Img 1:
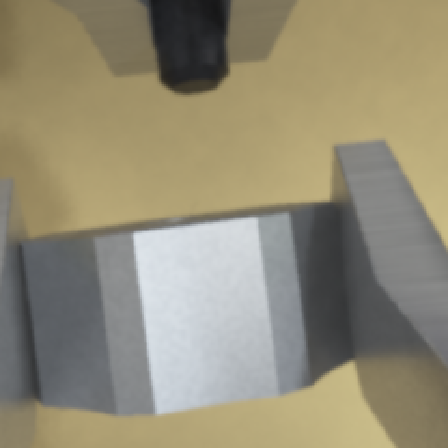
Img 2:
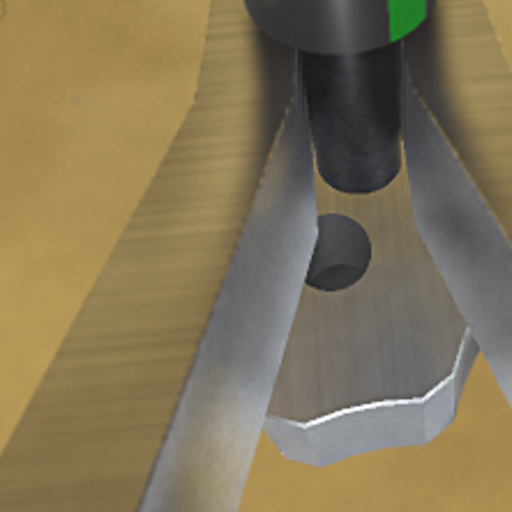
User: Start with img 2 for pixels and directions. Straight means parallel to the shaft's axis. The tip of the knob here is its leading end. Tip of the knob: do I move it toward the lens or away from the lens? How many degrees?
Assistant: Away from the lens, 9°
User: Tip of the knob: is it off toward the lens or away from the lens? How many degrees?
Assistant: Toward the lens, 9°
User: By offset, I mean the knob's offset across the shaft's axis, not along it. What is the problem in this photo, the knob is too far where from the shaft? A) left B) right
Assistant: A
